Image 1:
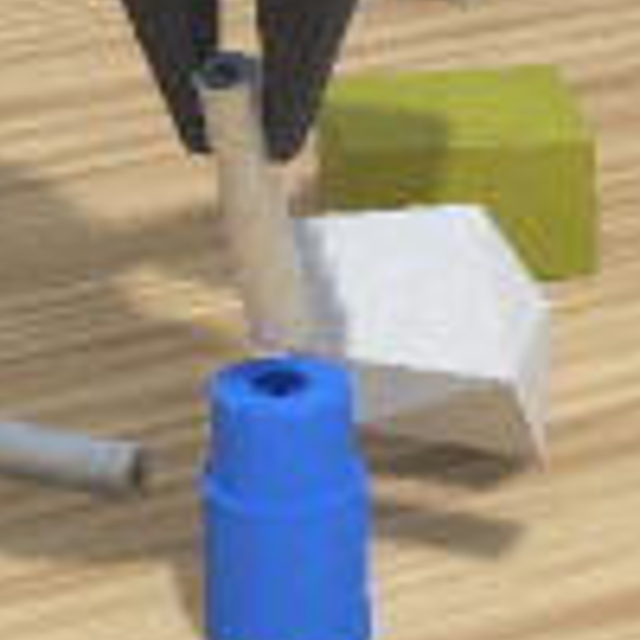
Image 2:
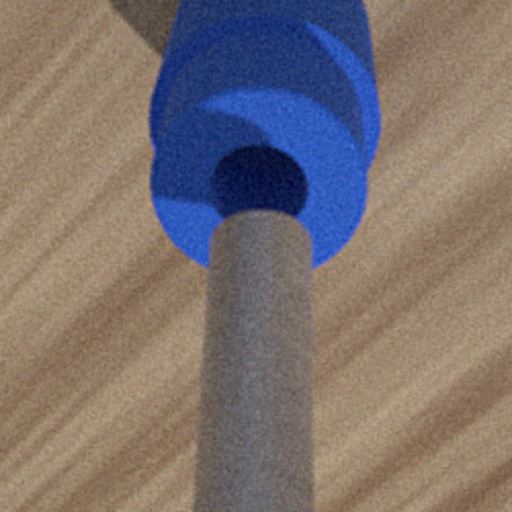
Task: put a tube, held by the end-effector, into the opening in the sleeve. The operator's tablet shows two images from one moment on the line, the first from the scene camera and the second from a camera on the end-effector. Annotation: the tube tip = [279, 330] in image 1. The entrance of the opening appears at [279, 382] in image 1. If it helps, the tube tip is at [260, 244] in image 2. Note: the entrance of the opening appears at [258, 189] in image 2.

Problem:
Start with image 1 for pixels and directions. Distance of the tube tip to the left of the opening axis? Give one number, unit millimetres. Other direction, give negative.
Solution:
-0.2
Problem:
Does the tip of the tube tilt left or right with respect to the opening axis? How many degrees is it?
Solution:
7° right
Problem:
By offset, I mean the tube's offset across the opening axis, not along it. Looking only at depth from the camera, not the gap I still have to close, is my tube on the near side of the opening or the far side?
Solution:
It's on the near side.
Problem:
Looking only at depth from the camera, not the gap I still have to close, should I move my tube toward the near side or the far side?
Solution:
Toward the far side.
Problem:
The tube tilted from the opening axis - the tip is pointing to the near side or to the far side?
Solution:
far side
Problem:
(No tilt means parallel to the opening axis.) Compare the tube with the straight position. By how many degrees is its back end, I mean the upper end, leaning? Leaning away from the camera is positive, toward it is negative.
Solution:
-20°
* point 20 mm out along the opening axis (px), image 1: [276, 263]
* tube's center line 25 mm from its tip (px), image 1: [254, 209]
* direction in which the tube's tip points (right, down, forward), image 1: [0.17, 0.83, 0.53]
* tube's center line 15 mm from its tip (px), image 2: [257, 376]
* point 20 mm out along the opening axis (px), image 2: [249, 294]
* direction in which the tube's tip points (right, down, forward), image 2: [0.02, -0.75, 0.66]
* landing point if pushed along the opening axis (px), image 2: [264, 198]
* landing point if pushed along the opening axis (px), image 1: [281, 385]
